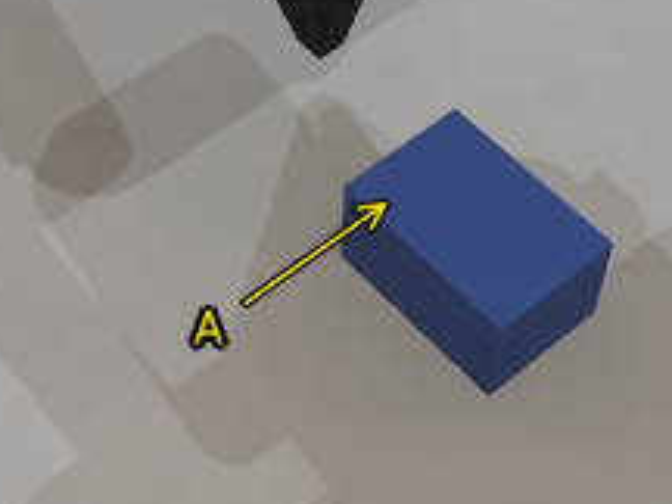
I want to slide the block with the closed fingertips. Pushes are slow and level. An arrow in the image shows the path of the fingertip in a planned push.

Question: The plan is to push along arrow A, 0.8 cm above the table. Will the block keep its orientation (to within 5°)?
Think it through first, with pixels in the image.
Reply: The push goes from [245, 303] to [384, 204].
In the image, it goes mostly right.
The center of mass is at [471, 250].
The push's line passes above the center of mass.
Pushing right, above the center of mass, turns it clockwise.
Answer: No
